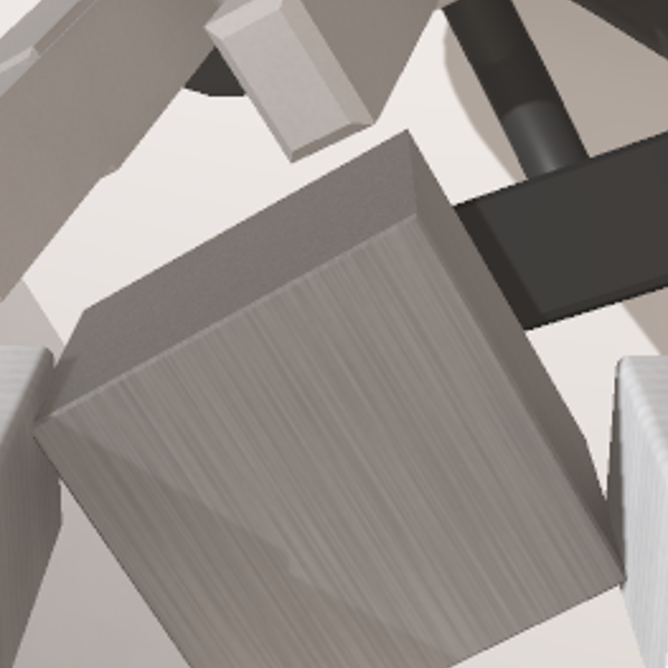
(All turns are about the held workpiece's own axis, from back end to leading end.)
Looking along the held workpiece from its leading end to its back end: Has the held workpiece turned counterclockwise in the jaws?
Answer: no
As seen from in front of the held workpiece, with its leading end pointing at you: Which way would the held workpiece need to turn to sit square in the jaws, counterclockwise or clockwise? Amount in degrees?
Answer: counterclockwise, 30.9°
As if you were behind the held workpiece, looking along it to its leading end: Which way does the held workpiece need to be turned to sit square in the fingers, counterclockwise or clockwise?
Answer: clockwise
